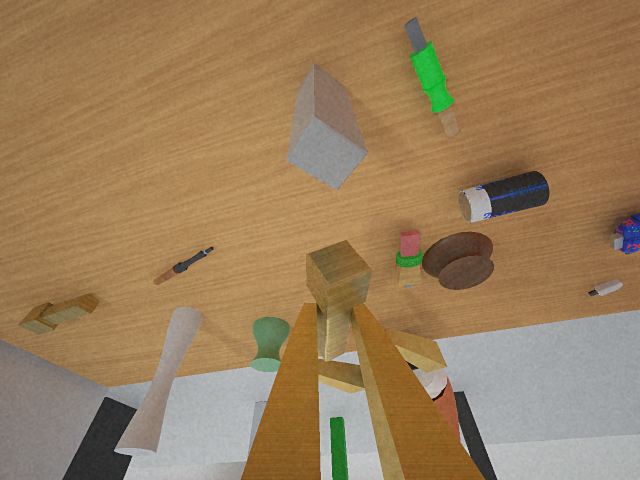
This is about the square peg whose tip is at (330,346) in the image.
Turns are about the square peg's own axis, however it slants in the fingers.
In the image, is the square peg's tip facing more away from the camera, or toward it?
away
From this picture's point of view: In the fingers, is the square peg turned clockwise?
no
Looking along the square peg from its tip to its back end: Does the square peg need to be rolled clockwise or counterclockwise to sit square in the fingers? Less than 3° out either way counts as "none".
counterclockwise
